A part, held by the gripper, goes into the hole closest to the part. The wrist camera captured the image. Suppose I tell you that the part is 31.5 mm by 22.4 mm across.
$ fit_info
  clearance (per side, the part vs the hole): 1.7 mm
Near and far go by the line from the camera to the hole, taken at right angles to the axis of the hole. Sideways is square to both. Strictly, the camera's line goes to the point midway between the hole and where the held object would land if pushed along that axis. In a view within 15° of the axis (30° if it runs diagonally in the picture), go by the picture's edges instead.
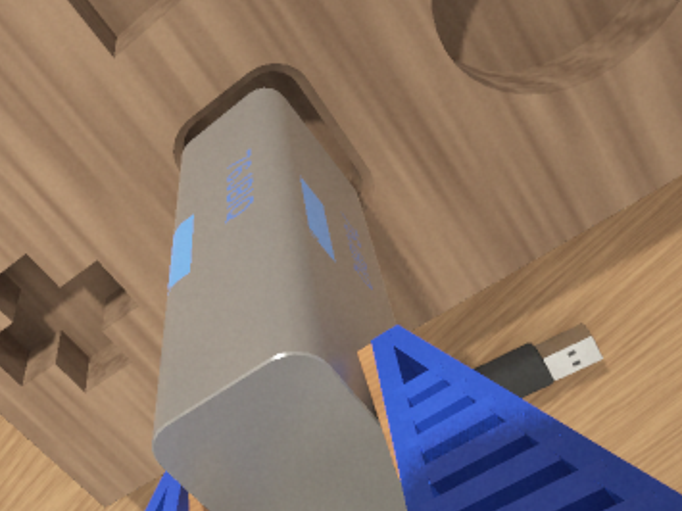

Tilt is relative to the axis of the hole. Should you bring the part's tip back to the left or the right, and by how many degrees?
The left, 3°

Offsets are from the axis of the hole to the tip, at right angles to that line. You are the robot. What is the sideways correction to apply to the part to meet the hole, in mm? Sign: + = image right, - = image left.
+1.2 mm

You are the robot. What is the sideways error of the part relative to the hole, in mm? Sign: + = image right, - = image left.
-1.2 mm

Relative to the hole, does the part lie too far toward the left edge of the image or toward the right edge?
It lies too far toward the left edge.

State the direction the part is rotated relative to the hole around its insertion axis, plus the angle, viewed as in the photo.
counterclockwise, 2°

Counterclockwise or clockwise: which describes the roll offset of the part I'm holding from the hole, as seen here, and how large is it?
Counterclockwise, 2°.

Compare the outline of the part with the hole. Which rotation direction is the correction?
Clockwise

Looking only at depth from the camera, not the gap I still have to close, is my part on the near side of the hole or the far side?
It's on the near side.
